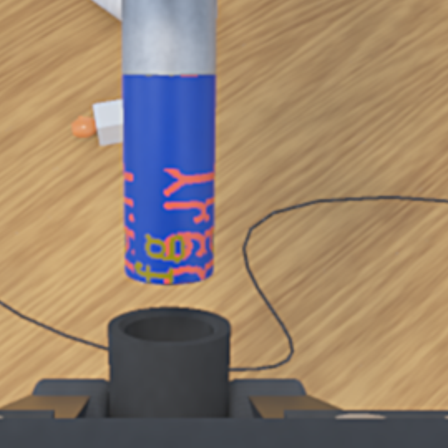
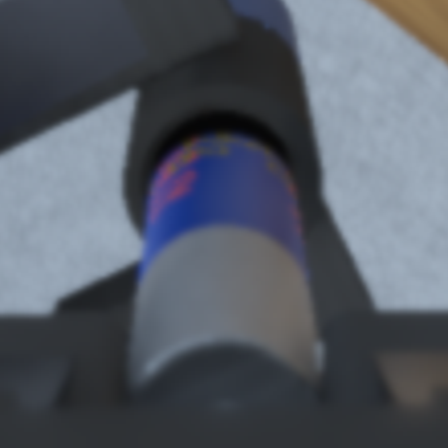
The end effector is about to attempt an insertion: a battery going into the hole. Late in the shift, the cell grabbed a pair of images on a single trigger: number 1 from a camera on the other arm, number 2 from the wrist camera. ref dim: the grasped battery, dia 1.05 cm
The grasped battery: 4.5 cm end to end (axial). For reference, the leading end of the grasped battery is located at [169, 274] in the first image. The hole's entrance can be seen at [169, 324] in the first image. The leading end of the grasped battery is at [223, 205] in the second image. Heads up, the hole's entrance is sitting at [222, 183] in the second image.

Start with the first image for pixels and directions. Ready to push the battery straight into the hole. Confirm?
Yes. It's lined up and straight, so push it straight in.
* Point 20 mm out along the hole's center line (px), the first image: [169, 159]
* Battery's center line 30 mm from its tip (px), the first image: [169, 18]
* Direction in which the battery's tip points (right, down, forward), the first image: [0.00, 0.90, 0.44]
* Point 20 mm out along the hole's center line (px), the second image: [223, 261]
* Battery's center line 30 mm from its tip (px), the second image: [224, 344]
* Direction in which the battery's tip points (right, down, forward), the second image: [-0.02, -0.37, 0.93]
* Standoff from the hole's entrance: 6.3 mm
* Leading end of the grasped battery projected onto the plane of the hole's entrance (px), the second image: [222, 183]
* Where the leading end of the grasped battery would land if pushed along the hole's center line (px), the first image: [169, 324]
